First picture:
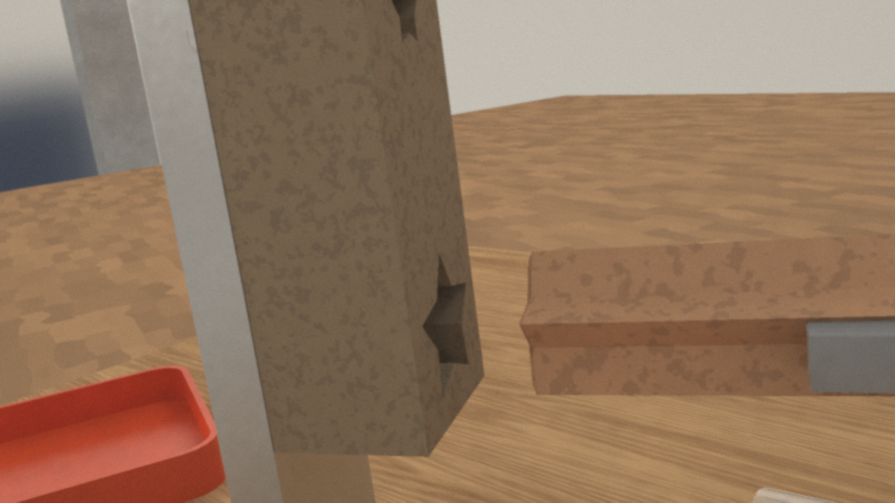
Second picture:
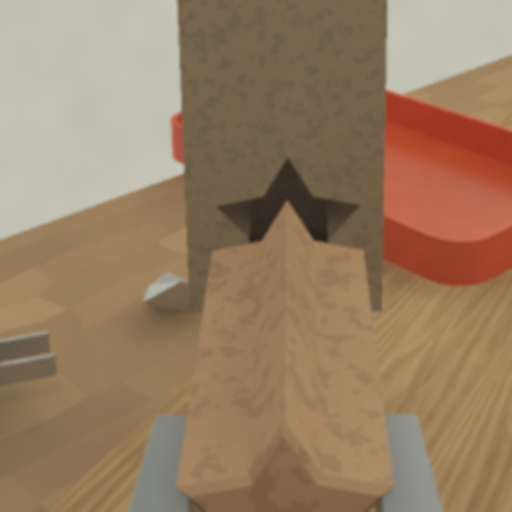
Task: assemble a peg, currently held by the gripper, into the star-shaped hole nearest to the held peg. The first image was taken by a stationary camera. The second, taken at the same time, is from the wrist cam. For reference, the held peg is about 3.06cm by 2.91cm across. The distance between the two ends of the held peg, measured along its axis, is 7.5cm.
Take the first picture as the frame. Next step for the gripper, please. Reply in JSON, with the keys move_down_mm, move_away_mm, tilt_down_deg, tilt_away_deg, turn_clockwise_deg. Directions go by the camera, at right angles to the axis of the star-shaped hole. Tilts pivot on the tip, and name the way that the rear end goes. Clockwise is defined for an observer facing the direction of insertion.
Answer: {"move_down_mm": 0.0, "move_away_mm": 0.0, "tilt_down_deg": 0, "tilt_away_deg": 0, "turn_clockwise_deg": 0}
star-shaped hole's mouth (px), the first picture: x=448, y=324
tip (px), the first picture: x=535, y=322
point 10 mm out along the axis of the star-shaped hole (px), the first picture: x=491, y=323
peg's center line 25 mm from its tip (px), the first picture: x=651, y=319
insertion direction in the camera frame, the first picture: [-0.95, 0.05, 0.32]
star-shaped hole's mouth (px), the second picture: x=288, y=227
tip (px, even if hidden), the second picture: x=288, y=270
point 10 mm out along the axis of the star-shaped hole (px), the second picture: x=288, y=247
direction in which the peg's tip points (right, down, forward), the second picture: [0.01, -0.31, 0.95]
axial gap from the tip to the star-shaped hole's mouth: 20.1 mm
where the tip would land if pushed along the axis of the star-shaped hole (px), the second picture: x=288, y=227
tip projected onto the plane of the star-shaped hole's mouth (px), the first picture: x=448, y=324
